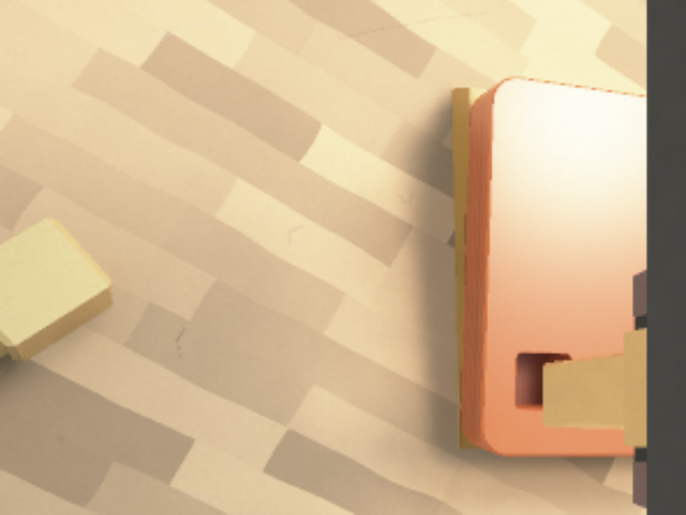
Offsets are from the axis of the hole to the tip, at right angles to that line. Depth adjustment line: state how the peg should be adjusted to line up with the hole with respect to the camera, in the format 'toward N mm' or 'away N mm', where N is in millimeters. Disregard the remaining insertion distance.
away 5 mm
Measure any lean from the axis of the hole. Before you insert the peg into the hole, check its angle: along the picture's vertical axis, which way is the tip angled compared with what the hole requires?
Down
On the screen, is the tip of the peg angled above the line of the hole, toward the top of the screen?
No
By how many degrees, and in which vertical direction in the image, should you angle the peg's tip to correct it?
4° up
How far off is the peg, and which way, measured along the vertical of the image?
1 mm toward the bottom
